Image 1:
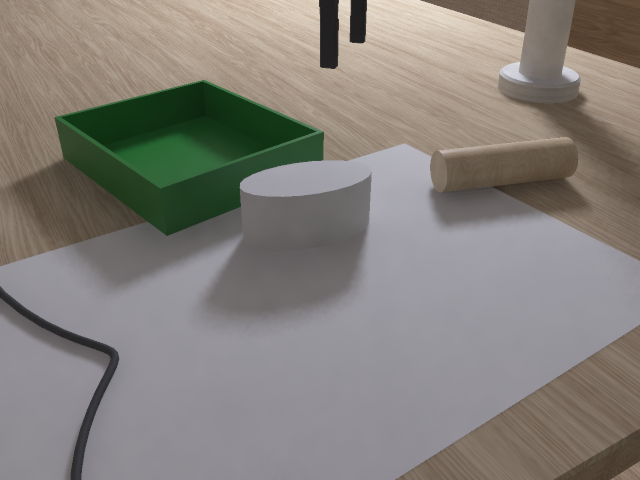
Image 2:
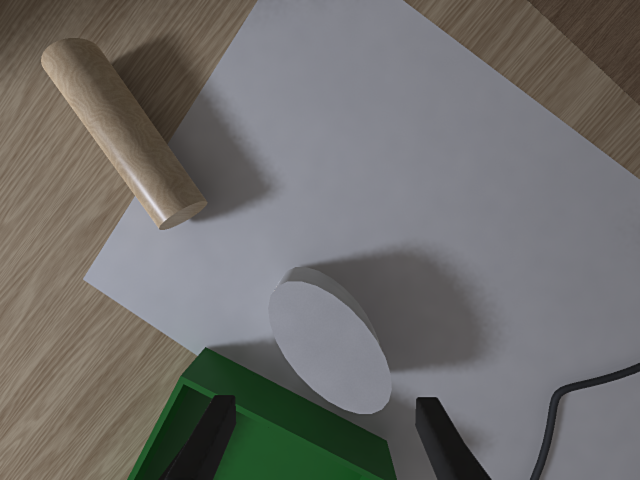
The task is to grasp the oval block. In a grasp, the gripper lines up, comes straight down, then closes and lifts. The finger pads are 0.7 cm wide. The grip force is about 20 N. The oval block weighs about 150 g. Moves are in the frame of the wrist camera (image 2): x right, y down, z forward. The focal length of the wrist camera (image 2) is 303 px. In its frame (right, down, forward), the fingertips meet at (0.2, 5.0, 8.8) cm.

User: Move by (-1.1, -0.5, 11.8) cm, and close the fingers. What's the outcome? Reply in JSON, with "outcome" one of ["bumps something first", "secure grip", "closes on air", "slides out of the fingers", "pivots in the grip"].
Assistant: {"outcome": "bumps something first"}

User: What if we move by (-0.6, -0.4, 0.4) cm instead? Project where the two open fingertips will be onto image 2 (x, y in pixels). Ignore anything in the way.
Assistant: (221, 389) and (392, 391)

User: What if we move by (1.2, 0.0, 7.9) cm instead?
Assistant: (298, 329) and (392, 330)
